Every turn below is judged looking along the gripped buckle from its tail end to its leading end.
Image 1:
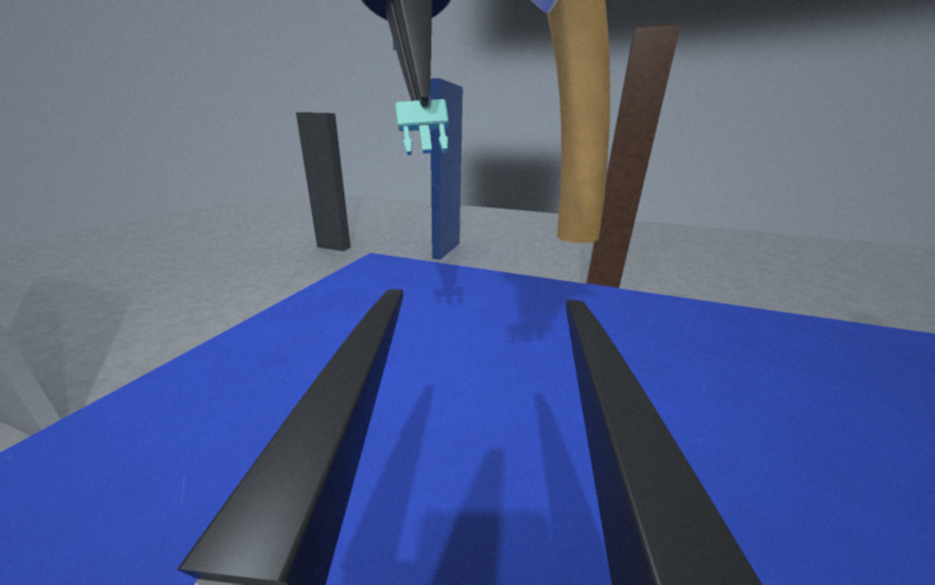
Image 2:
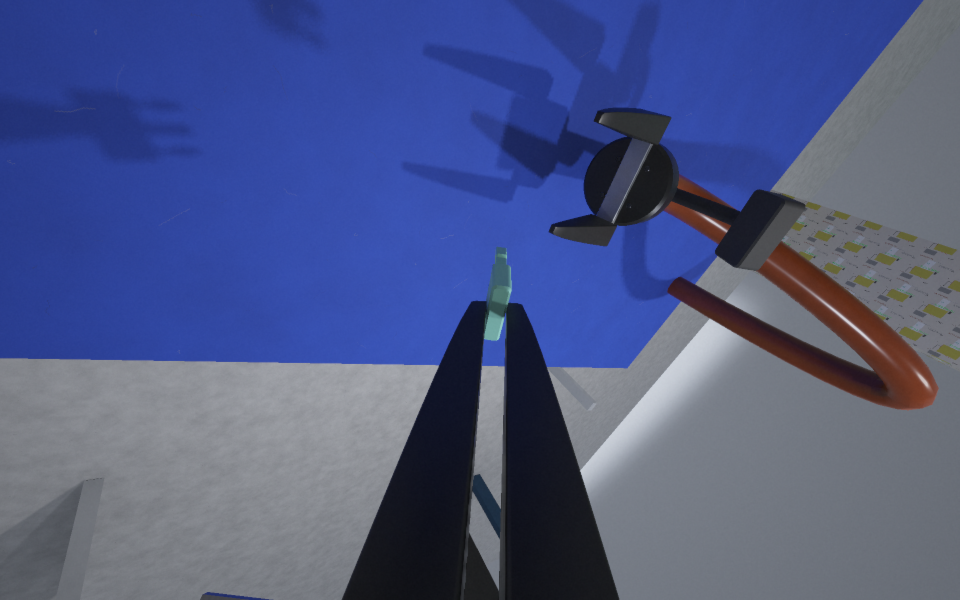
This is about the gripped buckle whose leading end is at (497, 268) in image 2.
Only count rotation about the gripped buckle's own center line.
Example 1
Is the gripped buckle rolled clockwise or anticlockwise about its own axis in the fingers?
Clockwise
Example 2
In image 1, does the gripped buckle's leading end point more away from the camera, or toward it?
Toward
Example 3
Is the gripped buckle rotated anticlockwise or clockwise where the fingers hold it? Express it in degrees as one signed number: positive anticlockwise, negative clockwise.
-7
